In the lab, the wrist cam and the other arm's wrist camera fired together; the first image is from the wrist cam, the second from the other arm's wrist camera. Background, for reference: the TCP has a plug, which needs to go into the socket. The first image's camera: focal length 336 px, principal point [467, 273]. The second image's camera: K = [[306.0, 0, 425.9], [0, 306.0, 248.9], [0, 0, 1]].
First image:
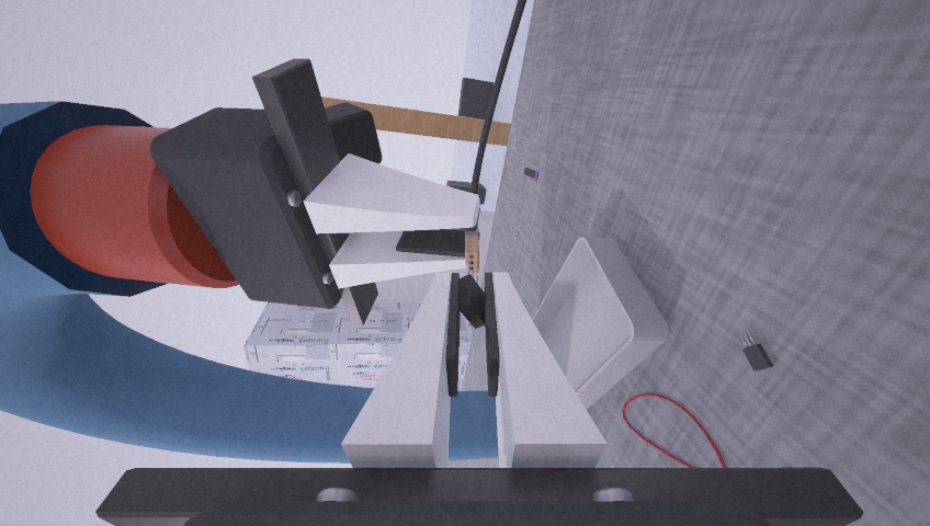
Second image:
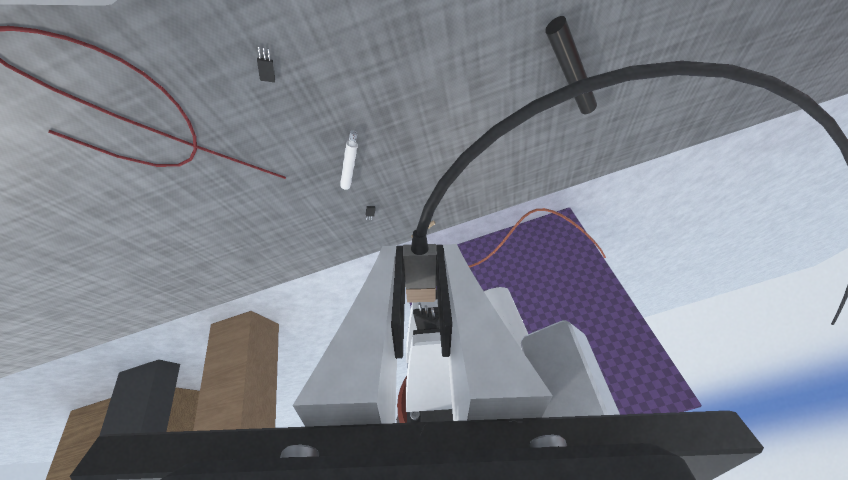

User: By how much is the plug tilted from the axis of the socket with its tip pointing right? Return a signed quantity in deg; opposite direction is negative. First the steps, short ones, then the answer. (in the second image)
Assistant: Tip at [425, 306]
10 mm back along its center line: [428, 320]
If it were straight, that would be at [426, 320]
The difference has a component of 2.7 px right
At about 2.66 px/mm, that's 2.7 / 2.66 = 1.0 mm
Its tail end leans asin(1.0 / 10) = 6° that way, so its tip points left
So: -6
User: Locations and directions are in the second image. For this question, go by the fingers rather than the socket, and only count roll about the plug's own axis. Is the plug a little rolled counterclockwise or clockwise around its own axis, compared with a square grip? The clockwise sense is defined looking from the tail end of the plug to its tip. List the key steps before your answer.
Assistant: Across its tip, its midline runs from [418, 303] to [433, 309]
Square in the fingers, that would run from [417, 307] to [434, 305]
So it's rolled about 30° counterclockwise
So: counterclockwise
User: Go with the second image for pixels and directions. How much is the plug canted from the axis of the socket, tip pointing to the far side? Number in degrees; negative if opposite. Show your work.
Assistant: Tip at [425, 306]
10 mm back along its center line: [428, 320]
If it were straight, that would be at [426, 320]
The difference has a component of 0.0 px to the far side
At about 2.37 px/mm, that's 0.0 / 2.37 = 0.0 mm
Its tail end leans asin(0.0 / 10) = 0° that way
So: 0
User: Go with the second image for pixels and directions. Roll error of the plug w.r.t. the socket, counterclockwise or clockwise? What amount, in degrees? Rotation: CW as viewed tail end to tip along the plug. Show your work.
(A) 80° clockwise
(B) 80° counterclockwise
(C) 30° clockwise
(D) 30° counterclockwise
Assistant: Across its tip, its midline runs from [418, 303] to [433, 309]
Matched to the socket, that would run from [417, 307] to [434, 305]
So it's rolled about 30° counterclockwise
So: D
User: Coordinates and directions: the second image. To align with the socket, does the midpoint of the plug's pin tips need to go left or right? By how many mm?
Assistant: left, 1.6 mm
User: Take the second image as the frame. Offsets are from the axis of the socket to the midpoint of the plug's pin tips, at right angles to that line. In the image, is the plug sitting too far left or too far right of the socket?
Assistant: Right
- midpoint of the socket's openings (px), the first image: [472, 262]
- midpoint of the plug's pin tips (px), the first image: [472, 271]
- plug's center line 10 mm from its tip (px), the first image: [472, 293]
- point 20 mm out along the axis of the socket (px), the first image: [472, 311]
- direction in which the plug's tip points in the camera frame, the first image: [0.01, -0.61, 0.79]
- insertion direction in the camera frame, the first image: [0.00, -0.69, 0.72]
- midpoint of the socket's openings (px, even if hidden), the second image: [421, 297]
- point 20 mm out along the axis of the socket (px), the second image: [421, 326]
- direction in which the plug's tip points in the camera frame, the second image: [-0.10, -0.68, -0.73]
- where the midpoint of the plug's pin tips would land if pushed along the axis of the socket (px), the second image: [425, 297]
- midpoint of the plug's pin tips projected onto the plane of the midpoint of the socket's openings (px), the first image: [472, 259]
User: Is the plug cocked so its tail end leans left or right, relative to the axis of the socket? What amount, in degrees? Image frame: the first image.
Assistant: 0°
